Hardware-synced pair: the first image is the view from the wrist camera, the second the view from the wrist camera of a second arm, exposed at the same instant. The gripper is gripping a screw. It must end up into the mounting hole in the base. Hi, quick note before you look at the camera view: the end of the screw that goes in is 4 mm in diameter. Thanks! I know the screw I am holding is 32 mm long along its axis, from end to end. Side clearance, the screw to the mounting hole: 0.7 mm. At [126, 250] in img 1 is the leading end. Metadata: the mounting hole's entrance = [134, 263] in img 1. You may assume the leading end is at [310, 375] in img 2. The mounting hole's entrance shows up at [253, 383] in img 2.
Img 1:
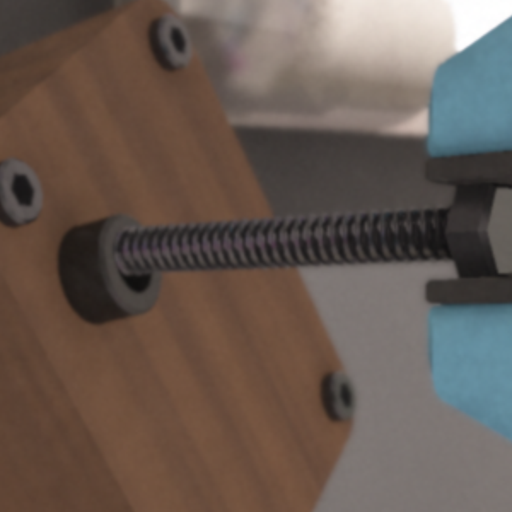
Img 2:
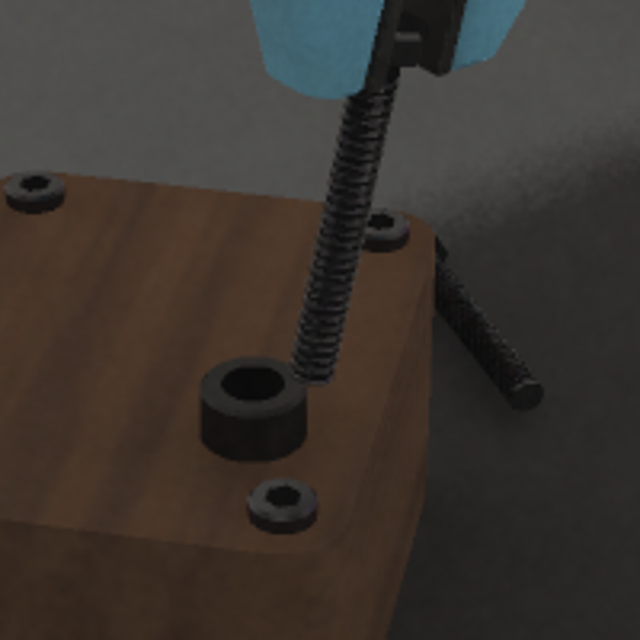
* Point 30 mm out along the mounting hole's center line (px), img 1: [463, 176]
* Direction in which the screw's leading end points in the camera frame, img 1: [-0.73, 0.00, 0.69]
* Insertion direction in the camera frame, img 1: [-0.76, 0.18, 0.63]
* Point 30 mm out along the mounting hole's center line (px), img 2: [252, 68]
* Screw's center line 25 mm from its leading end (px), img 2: [369, 101]
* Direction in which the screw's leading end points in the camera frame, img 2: [-0.20, 0.86, 0.46]
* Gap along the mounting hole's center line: 4.0 mm
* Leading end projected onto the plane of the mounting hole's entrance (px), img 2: [310, 414]
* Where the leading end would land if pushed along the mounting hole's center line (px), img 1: [88, 260]
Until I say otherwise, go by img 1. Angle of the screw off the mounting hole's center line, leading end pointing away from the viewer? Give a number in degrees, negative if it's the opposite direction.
6
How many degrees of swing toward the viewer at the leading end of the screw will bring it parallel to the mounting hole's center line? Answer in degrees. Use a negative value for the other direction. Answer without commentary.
6
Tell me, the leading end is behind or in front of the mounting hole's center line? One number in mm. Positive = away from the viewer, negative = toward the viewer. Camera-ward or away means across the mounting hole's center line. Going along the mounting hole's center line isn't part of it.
-6.5
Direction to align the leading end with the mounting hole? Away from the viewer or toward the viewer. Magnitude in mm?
Away, 6.5 mm
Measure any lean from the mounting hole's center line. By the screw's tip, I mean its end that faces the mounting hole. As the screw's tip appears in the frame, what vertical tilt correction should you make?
Tip tilted down
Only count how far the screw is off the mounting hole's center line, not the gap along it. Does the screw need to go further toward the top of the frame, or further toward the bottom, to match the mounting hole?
Further toward the bottom
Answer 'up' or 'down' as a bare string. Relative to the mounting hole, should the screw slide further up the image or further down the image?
down
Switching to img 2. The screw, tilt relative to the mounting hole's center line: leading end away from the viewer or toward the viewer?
Toward
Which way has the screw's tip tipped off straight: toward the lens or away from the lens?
Toward the lens, by 5°.
